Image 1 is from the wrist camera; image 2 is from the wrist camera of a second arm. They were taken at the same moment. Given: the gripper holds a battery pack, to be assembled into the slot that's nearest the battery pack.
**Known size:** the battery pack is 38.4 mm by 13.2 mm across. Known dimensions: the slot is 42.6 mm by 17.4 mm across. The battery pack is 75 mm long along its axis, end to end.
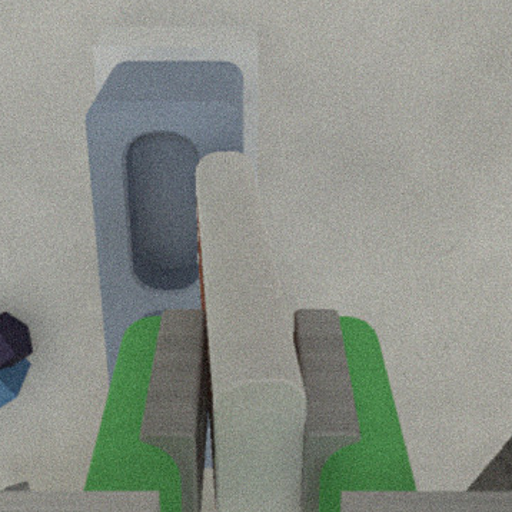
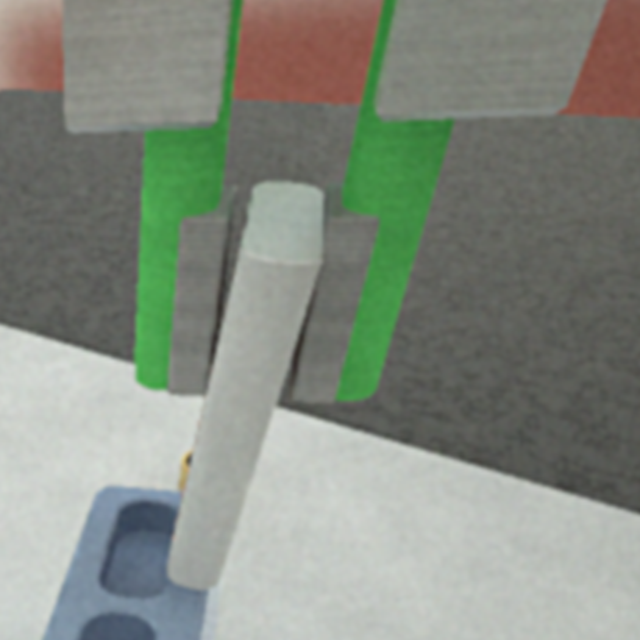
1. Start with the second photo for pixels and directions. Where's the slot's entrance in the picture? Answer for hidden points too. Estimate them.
x=142, y=543
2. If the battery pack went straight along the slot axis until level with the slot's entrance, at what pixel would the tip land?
x=198, y=550
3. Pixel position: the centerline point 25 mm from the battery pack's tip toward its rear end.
x=222, y=455
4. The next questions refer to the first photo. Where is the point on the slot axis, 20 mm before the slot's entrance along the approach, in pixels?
x=155, y=258
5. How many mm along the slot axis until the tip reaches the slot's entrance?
3.9 mm
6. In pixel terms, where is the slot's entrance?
x=164, y=216
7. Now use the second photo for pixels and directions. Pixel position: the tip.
x=199, y=538
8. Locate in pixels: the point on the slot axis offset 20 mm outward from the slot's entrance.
x=146, y=478
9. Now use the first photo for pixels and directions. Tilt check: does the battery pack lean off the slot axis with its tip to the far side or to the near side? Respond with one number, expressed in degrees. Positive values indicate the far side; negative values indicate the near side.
-2
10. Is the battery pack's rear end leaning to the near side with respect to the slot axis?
no
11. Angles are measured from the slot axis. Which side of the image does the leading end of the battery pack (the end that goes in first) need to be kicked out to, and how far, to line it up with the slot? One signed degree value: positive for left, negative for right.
-6°
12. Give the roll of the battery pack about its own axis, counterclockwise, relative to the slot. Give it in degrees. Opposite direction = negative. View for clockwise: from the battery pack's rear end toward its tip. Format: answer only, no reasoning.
0
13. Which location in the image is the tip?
x=225, y=224
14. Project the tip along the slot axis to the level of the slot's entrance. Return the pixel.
x=225, y=216
